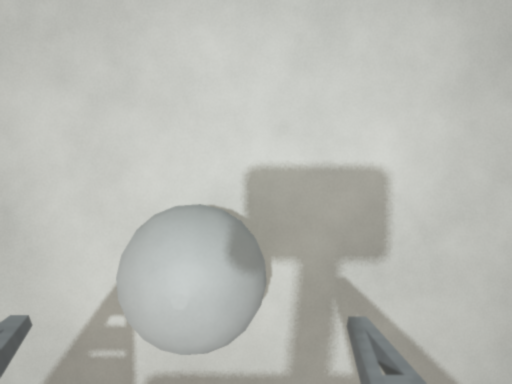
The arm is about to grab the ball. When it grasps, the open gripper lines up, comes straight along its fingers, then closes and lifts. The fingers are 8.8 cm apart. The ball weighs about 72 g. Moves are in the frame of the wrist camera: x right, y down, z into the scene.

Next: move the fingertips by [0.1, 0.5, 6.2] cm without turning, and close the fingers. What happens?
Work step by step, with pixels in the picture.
Open fingertips: [117, 282] and [314, 283]
Their height above the table: 2.2 cm
Way in: clear.
The fingers overlap it by 3.5 cm from their tips.
Width at the pads: 5.8 cm
Once gripped, the pads press on it about 10° from head-on.
Weight: about 72 g
Center of mass: [193, 276]
The pads can hold that.
Answer: It's held firmly, and lifts cleanly.

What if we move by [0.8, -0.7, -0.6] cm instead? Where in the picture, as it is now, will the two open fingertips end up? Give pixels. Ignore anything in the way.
[45, 301] and [382, 303]

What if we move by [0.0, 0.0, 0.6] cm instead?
[43, 312] and [342, 313]

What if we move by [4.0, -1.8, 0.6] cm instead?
[180, 252] and [479, 254]

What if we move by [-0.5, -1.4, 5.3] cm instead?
[95, 243] and [303, 244]

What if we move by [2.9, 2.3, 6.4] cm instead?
[181, 320] and [376, 321]

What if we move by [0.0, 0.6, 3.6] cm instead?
[90, 301] and [323, 302]

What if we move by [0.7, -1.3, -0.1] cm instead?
[54, 274] and [374, 276]
